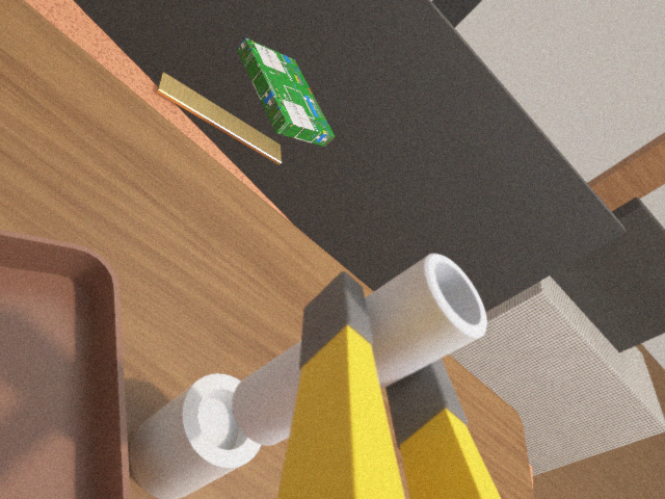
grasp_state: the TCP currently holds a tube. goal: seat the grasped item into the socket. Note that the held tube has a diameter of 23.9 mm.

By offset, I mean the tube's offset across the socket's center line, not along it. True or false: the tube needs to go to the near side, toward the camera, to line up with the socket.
False
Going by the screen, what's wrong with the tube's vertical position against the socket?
It's low
